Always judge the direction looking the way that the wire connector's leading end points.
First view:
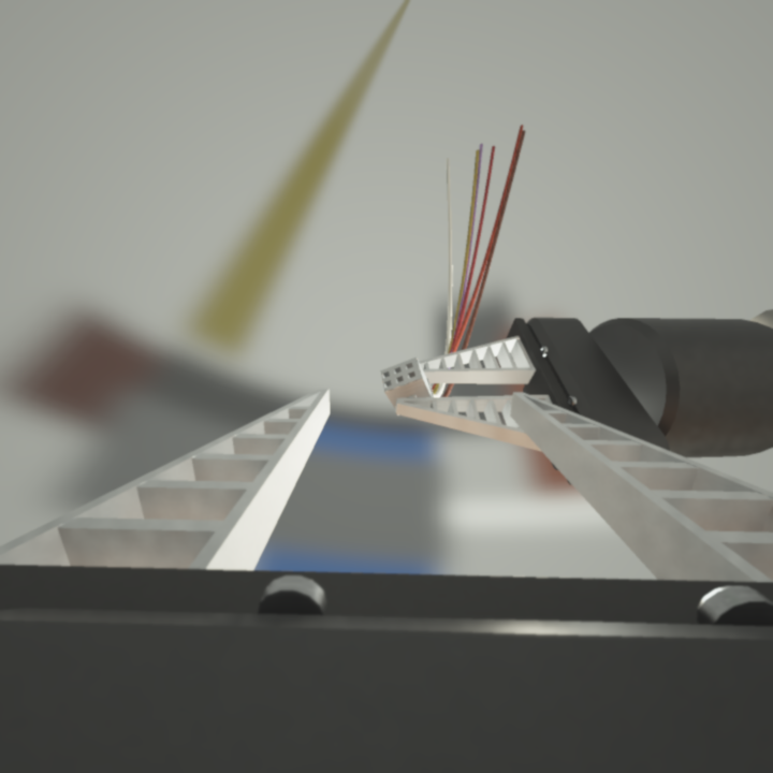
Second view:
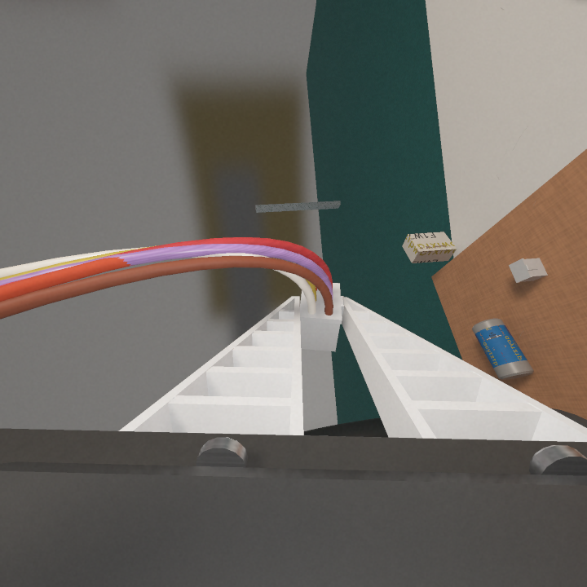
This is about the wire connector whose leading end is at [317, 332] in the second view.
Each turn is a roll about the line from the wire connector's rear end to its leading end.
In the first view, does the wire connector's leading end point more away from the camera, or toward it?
toward

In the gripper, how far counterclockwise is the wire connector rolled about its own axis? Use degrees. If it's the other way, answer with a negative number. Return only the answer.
-5
